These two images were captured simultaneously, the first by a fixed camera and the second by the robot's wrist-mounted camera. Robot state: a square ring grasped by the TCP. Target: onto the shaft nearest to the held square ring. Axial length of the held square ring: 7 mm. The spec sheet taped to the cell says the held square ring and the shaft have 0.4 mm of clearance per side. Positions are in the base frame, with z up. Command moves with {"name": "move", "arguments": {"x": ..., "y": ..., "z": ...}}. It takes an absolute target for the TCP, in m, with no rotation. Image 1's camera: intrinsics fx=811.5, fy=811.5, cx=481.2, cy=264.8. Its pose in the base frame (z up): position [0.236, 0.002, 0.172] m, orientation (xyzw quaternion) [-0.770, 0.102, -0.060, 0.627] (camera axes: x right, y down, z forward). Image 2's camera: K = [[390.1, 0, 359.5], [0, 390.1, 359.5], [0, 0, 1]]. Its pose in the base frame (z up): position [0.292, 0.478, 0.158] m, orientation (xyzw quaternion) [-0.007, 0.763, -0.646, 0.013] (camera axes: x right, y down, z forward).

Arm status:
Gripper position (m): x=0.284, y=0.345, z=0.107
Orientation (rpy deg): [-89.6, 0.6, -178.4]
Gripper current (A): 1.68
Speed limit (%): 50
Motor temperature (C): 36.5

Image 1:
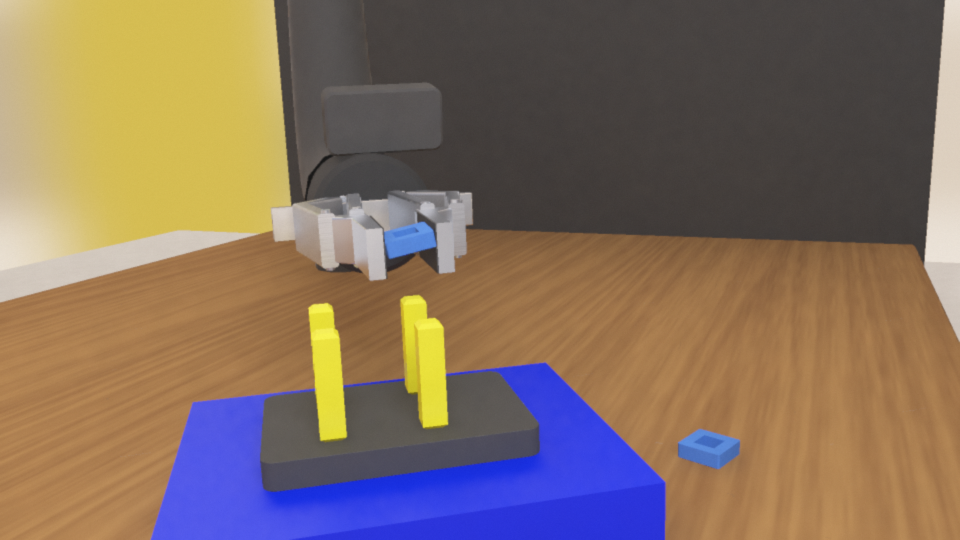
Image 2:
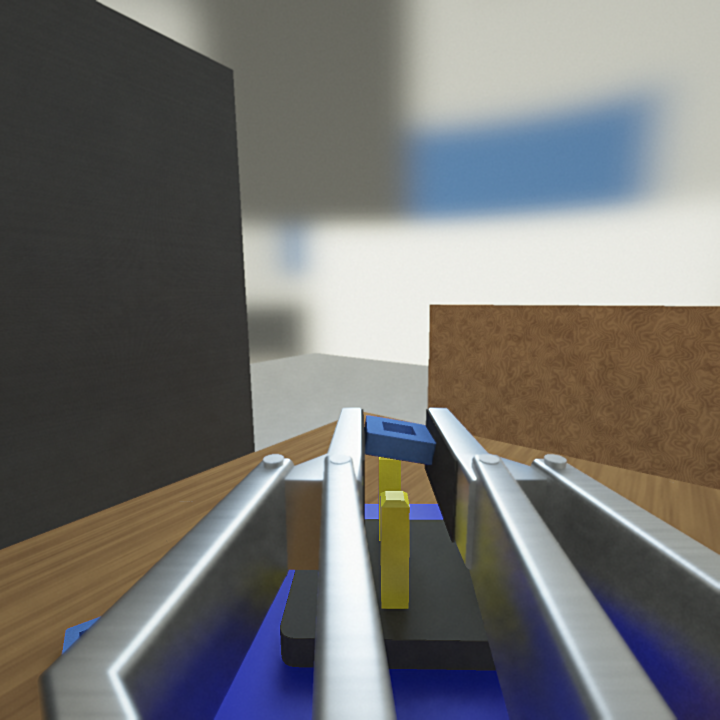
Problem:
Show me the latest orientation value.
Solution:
[-89.6, 0.6, -178.4]

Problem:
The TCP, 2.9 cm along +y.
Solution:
{"name": "move", "arguments": {"x": 0.284, "y": 0.374, "z": 0.107}}
